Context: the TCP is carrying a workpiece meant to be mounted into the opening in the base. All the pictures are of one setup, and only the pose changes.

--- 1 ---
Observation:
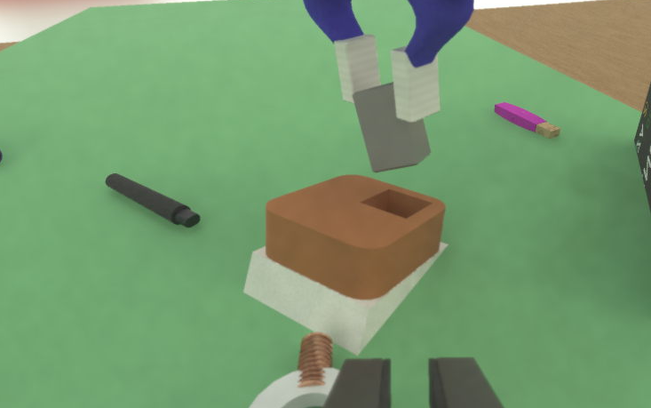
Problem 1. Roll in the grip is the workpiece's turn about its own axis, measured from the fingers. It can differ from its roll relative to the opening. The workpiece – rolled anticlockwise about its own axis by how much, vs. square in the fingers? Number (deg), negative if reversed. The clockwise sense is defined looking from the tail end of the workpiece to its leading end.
31
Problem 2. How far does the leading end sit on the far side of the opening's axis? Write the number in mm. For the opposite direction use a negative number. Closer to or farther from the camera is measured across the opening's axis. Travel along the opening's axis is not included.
6.4
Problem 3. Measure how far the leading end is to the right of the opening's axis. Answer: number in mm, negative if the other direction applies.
0.6
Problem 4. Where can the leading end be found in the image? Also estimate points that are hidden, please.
x=403, y=163
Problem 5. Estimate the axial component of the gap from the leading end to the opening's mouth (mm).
13.9 mm

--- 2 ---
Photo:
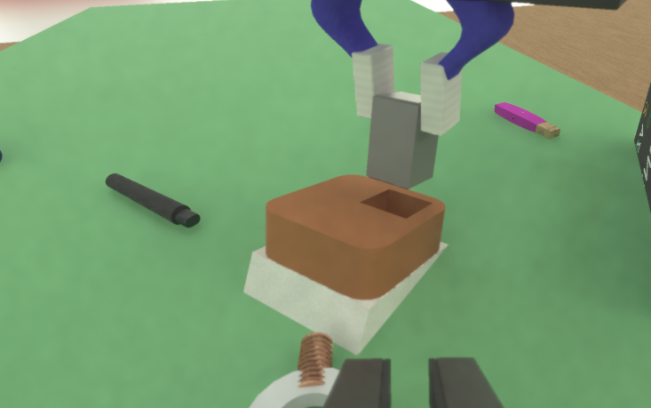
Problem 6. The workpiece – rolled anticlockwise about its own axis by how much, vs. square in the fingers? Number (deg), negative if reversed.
0
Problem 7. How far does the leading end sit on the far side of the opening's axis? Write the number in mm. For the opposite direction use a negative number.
0.0
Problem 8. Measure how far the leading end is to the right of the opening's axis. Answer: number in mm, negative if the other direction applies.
0.0
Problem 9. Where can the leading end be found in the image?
x=399, y=178
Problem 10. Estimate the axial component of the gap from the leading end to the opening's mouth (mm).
10.0 mm

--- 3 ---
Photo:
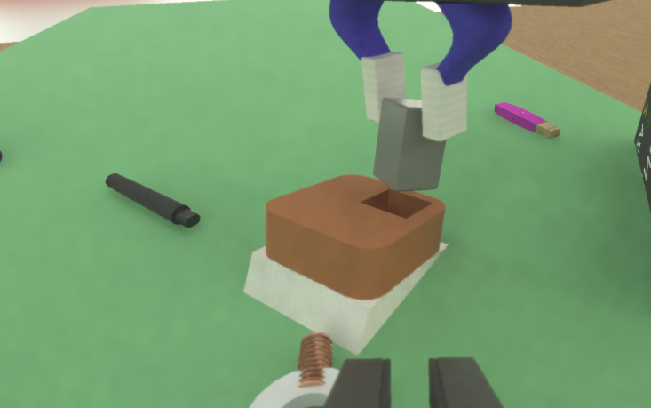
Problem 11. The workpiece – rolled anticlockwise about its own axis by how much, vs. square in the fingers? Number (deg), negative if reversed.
-14
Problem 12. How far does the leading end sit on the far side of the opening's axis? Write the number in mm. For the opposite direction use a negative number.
1.9
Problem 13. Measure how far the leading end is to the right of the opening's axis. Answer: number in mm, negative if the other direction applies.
1.9
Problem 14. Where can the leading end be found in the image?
x=404, y=182
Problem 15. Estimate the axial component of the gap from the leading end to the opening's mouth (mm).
7.7 mm

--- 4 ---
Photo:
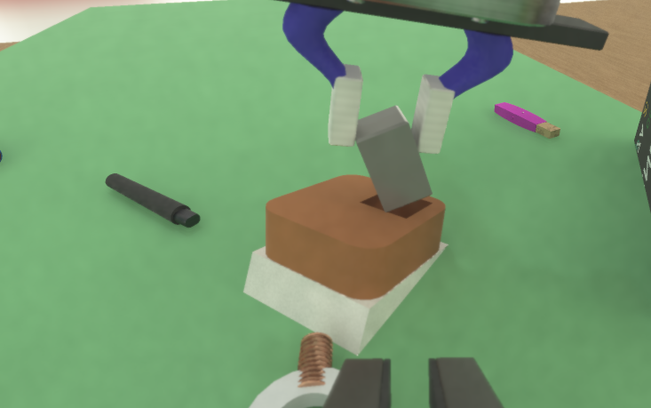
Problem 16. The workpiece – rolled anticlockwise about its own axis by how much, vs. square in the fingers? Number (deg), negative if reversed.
2
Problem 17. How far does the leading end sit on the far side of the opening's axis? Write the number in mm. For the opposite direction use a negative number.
-1.2
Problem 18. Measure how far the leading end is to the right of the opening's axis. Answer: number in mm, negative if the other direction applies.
2.3
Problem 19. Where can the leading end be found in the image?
x=404, y=192
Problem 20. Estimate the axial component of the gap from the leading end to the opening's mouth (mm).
4.8 mm
